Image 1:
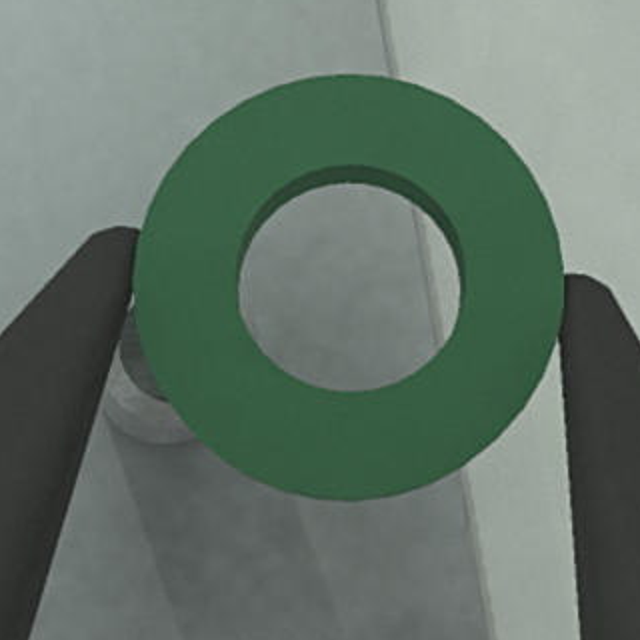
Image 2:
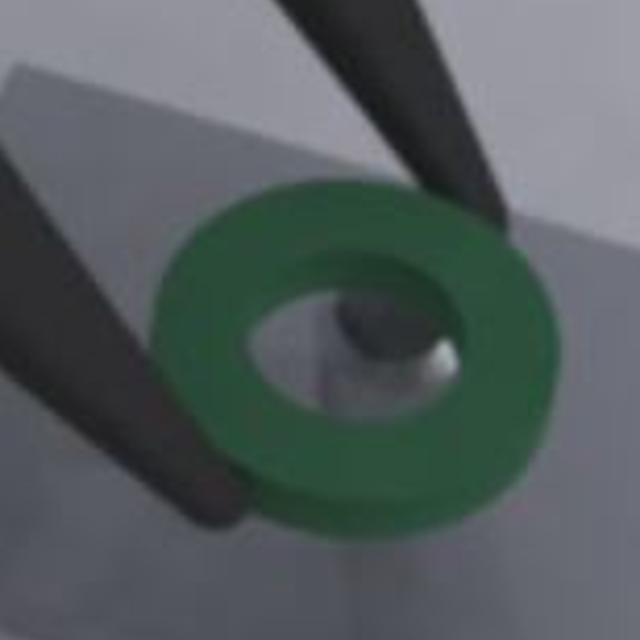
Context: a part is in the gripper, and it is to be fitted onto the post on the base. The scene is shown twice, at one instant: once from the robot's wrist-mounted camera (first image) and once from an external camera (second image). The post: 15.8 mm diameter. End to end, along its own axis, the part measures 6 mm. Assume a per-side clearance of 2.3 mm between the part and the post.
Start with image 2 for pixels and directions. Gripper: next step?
Swing the part's back end 5° left and 7° toward the camera, pivoting on its lower end. Shift the part 4 mm right and 14 mm away from the camera. Then guide it straight on.

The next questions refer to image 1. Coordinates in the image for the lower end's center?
(350, 289)

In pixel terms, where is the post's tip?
(180, 342)

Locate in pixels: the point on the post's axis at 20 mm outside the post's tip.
(197, 305)

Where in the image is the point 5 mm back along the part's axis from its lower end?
(351, 277)

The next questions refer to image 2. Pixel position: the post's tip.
(394, 311)

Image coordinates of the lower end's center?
(351, 375)

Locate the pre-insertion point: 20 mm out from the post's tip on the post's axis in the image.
(394, 195)

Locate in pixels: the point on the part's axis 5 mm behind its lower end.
(355, 341)

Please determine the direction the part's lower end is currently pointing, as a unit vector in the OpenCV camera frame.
[-0.07, 0.75, 0.66]

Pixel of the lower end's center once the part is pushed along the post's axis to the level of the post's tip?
(352, 439)

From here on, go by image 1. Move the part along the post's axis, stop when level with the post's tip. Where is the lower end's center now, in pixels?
(329, 311)

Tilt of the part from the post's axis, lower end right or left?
Right

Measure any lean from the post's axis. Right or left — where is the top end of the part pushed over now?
It is pushed over to the left.
